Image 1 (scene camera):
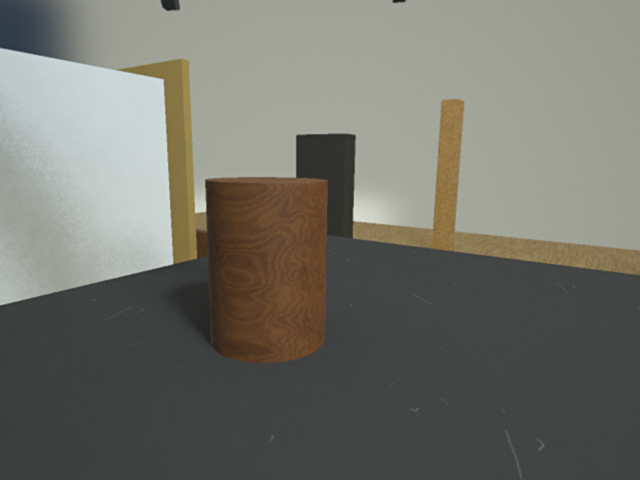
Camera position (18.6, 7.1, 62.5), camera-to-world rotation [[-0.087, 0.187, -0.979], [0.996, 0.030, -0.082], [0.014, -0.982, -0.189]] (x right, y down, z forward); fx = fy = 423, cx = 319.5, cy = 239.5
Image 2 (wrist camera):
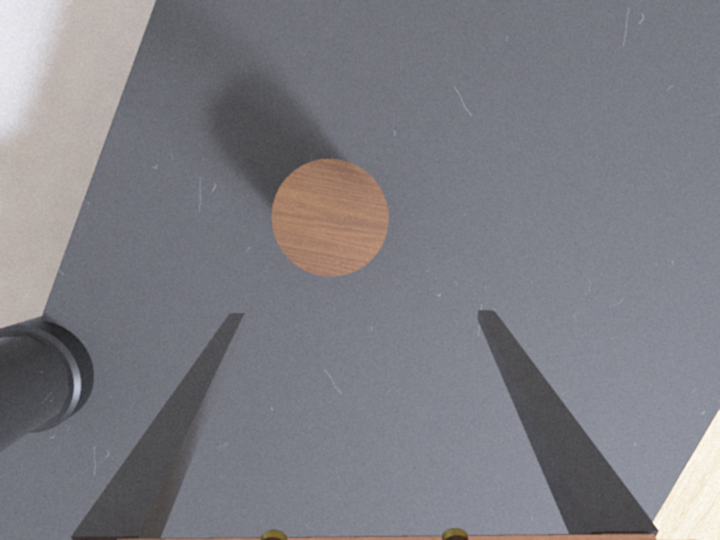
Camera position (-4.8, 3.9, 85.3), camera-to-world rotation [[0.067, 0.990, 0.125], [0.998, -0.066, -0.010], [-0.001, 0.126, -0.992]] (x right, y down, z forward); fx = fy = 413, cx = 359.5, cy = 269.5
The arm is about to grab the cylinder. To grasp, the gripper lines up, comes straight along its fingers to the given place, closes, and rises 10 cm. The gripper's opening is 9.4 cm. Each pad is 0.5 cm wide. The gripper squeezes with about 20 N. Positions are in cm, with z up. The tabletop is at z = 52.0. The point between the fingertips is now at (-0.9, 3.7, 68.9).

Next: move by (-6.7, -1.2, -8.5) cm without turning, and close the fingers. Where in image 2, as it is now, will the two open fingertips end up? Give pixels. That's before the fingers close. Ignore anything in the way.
(254, 172) and (413, 170)

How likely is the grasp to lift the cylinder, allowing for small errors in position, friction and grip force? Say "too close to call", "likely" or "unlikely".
unlikely

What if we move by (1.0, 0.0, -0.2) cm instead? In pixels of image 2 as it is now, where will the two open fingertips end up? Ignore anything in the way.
(249, 339) and (476, 336)

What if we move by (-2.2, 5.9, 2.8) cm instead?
(392, 259) and (678, 256)

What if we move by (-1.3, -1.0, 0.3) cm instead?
(216, 288) and (453, 285)

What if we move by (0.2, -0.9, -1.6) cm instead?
(237, 313) and (448, 310)

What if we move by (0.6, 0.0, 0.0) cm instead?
(247, 331) and (478, 328)

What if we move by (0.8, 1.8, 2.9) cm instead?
(276, 355) and (555, 352)

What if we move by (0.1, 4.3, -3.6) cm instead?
(352, 295) and (544, 293)

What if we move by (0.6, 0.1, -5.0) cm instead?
(275, 306) and (454, 303)
